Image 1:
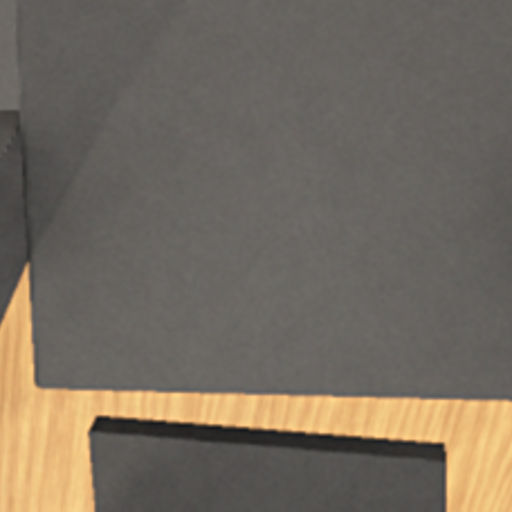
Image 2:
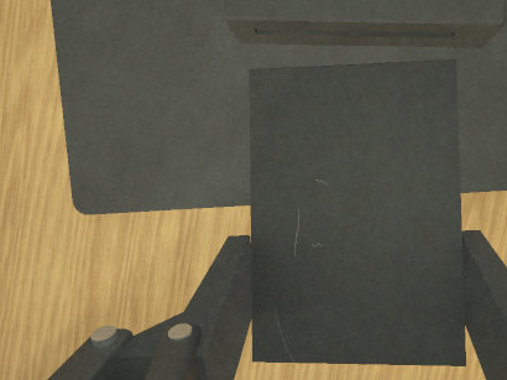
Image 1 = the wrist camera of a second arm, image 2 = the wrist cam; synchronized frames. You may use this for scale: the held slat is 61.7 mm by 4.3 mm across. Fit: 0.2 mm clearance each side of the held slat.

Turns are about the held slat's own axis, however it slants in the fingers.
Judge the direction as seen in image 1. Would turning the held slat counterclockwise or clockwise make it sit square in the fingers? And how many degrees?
counterclockwise, 7°
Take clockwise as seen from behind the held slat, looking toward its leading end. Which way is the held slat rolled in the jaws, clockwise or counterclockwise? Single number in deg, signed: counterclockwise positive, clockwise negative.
7
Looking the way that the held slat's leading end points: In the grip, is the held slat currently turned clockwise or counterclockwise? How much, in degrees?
counterclockwise, 7°
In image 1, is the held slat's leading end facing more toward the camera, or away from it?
toward
